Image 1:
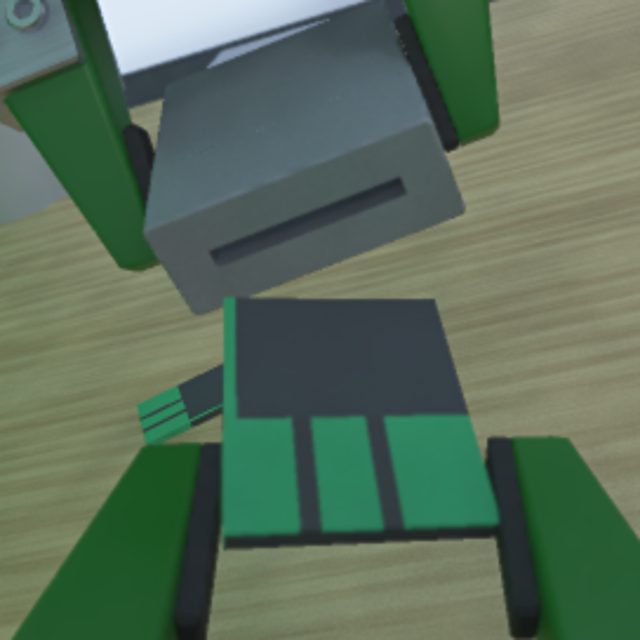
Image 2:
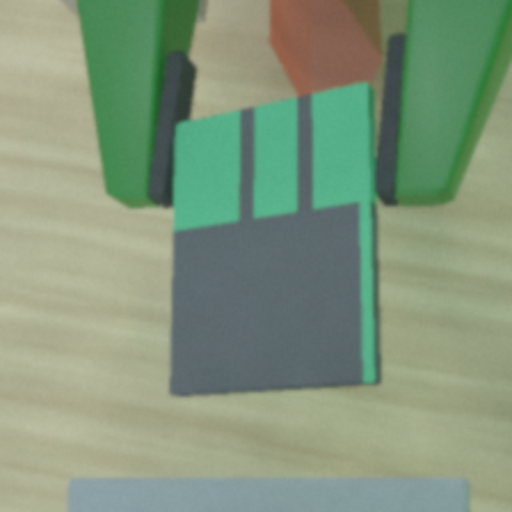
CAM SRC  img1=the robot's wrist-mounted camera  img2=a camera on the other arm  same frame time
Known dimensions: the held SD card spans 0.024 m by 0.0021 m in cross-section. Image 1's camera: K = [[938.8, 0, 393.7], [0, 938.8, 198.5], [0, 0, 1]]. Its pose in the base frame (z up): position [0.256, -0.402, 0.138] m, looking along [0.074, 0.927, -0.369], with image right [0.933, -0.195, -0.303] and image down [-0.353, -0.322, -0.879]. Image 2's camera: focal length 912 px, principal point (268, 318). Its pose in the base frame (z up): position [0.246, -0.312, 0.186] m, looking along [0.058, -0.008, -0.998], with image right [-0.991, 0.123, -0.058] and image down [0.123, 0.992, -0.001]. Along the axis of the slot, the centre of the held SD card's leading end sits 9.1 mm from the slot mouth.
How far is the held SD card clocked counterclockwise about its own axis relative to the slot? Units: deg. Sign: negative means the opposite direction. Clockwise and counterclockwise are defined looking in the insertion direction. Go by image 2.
-27
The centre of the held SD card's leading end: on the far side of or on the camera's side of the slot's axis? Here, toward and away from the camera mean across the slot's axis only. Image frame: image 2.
Far side
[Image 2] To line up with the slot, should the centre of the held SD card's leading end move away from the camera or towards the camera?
Towards
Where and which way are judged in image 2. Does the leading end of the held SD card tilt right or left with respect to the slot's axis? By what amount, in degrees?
0°
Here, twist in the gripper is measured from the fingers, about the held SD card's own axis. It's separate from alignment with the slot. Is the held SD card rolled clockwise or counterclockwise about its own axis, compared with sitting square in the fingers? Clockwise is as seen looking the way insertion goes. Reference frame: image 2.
Clockwise
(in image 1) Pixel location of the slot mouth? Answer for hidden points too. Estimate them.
(307, 222)
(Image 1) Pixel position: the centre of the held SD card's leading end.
(330, 304)
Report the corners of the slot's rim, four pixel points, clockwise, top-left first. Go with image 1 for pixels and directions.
(208, 251), (400, 176), (407, 194), (217, 267)
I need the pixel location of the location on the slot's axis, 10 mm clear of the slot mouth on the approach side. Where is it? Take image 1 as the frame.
(313, 271)
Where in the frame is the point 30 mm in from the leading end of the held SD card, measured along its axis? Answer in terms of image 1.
(362, 518)
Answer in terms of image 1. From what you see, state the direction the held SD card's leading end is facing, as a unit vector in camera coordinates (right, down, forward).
[-0.15, -0.53, 0.84]
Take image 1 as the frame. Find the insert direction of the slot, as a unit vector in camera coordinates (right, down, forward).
[-0.14, -0.51, 0.85]
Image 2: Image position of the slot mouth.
(268, 478)
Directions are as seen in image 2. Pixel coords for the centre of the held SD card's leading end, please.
(270, 390)
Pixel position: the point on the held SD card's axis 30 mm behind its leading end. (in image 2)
(270, 123)
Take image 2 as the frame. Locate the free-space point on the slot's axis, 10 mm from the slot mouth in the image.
(268, 375)
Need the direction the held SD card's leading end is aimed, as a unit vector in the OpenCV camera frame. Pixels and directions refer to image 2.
[0.00, 0.98, -0.20]
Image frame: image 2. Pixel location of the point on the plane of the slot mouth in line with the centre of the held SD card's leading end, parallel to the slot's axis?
(270, 479)
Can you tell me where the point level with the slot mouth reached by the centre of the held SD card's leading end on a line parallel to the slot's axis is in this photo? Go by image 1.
(324, 259)
